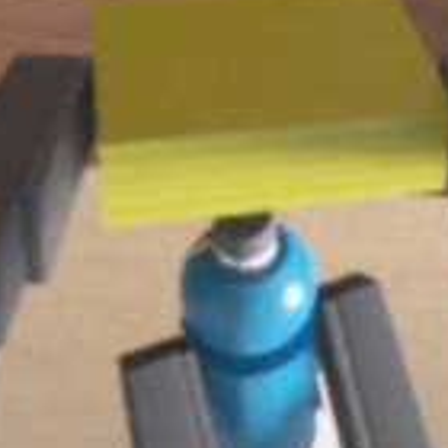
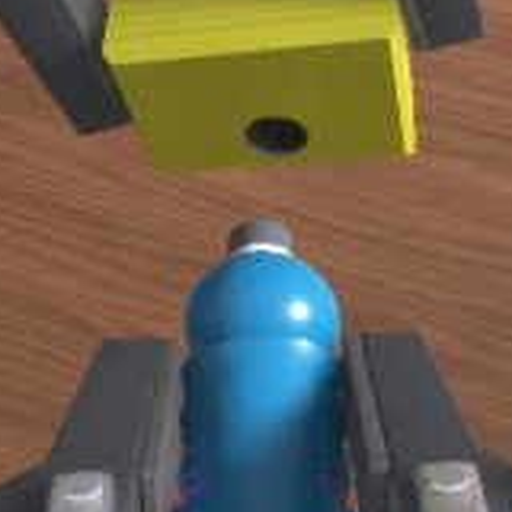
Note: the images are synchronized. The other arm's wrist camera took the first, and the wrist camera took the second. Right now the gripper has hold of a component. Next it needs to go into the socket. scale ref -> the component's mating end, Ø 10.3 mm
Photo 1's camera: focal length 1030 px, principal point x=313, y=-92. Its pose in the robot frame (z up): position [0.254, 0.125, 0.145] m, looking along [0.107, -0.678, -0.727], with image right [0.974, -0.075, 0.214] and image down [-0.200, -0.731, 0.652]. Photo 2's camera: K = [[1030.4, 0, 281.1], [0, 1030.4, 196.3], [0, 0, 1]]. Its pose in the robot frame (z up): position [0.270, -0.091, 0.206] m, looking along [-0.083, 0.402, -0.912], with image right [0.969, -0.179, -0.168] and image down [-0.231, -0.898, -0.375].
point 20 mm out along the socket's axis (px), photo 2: x=271, y=232
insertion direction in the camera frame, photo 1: [0.06, -0.88, -0.48]
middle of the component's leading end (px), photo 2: x=259, y=236
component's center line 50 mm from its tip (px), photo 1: x=253, y=405
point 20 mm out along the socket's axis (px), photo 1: x=251, y=200
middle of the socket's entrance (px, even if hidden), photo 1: x=254, y=106
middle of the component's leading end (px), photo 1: x=243, y=217
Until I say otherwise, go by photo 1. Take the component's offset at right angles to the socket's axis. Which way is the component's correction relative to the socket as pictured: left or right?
Right
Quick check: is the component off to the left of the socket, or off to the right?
It's off to the left.
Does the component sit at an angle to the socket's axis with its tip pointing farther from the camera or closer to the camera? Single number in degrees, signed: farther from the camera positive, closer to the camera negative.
-1
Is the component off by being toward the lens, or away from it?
Toward the lens, 2.2 mm.
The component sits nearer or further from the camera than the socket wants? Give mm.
Nearer, 2.2 mm.
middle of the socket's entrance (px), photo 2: x=276, y=136
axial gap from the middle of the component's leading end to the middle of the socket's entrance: 21.8 mm
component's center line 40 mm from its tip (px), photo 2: x=264, y=475
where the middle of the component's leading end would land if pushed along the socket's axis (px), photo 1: x=246, y=115
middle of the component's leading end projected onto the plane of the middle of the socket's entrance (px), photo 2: x=265, y=130
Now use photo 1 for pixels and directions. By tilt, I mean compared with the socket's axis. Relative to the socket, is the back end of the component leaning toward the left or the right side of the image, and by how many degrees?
Toward the right side, 4 degrees
